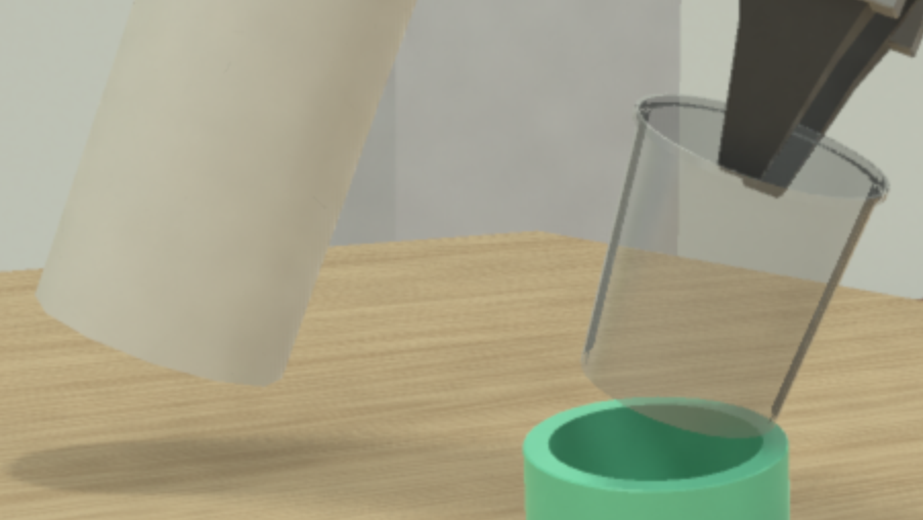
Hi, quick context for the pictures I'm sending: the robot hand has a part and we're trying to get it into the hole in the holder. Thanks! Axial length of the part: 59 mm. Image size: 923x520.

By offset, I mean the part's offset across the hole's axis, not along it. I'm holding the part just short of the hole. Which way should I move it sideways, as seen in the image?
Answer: Left.
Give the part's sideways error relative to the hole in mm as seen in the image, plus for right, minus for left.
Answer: +5.2 mm
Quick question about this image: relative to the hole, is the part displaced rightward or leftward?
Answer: It's displaced rightward.
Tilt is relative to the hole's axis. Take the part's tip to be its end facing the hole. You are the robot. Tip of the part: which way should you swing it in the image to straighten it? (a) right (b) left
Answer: a
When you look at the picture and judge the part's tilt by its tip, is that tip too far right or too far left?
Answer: The tip is too far left.
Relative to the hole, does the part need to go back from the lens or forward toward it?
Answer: Forward toward the lens, 5.0 mm.
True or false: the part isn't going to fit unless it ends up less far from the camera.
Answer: True
